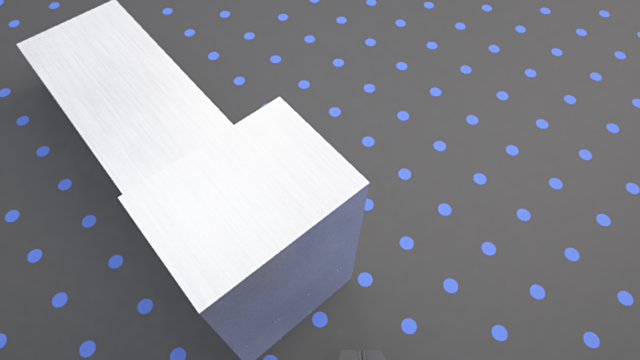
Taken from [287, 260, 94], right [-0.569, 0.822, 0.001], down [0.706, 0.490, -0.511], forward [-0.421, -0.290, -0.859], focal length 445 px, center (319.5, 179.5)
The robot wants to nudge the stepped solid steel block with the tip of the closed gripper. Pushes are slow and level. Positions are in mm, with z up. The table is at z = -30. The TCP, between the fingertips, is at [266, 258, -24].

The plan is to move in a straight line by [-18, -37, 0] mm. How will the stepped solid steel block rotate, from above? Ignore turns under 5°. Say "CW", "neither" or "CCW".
CCW
